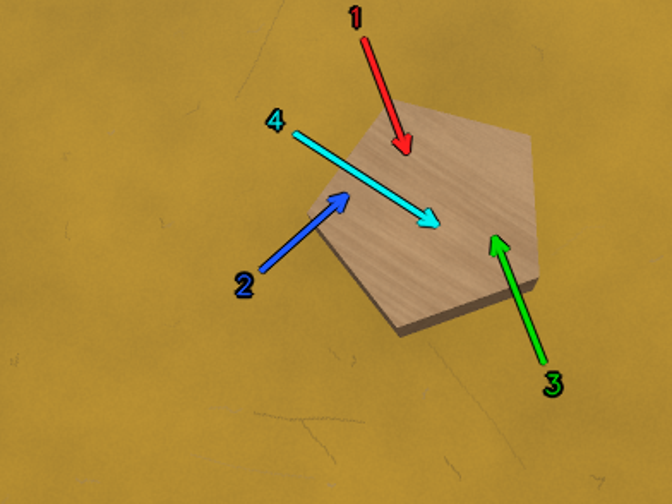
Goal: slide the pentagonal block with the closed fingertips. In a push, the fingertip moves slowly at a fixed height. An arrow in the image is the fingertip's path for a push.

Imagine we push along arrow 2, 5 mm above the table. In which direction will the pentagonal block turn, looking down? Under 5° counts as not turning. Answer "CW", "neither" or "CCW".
CW
